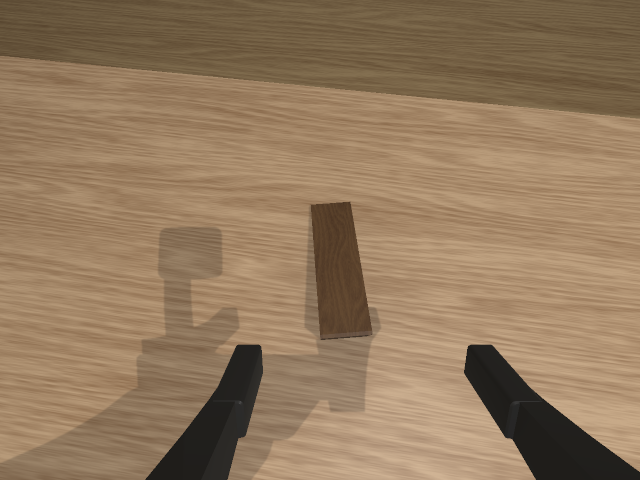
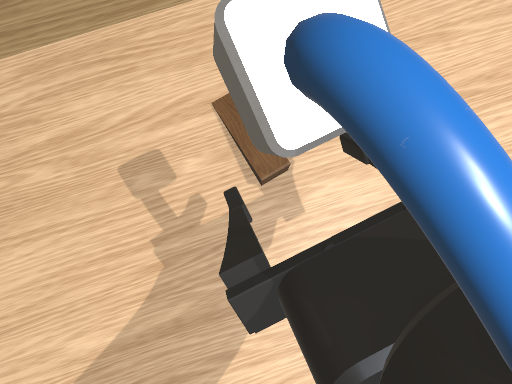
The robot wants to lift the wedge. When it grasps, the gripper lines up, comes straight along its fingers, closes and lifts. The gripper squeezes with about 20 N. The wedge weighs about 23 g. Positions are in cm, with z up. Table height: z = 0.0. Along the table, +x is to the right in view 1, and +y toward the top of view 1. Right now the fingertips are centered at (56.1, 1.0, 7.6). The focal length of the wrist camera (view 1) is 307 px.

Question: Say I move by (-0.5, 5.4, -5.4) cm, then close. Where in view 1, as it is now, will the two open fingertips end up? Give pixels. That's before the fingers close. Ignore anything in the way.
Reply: (276, 258) and (401, 258)

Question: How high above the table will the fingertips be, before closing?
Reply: 2.2 cm

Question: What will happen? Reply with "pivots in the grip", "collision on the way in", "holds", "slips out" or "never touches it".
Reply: never touches it

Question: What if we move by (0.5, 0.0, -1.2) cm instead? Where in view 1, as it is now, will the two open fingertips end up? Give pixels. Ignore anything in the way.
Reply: (279, 358) and (463, 358)

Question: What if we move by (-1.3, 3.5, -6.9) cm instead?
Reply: (265, 294) and (385, 294)
